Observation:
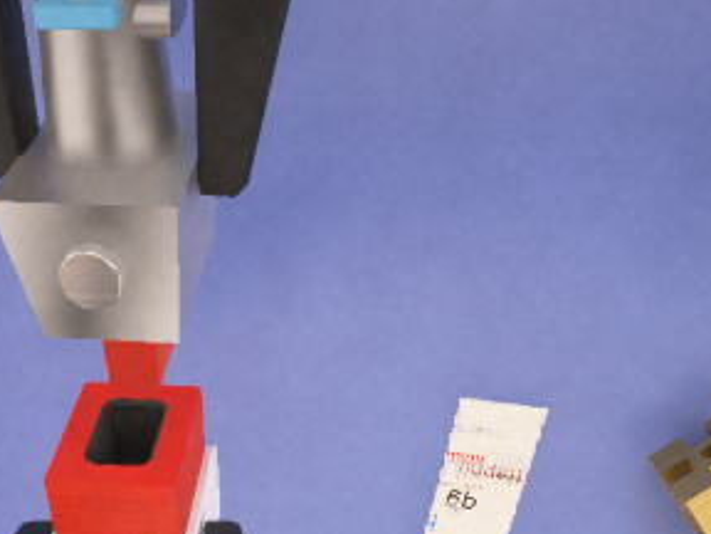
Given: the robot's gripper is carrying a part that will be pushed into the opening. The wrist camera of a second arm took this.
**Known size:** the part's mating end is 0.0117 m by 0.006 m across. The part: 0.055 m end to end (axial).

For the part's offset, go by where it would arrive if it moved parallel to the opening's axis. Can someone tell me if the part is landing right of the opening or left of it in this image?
It's landing right of it.

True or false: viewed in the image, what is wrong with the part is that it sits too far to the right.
True

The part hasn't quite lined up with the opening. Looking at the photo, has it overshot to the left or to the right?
It has overshot to the right.

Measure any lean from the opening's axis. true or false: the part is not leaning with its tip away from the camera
false

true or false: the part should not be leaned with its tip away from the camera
true

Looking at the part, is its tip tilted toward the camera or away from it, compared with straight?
away

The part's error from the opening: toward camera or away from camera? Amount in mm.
Toward camera, 3.8 mm.

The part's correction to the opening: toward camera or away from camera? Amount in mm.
Away from camera, 3.8 mm.

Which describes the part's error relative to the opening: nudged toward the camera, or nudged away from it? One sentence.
It's nudged toward the camera.
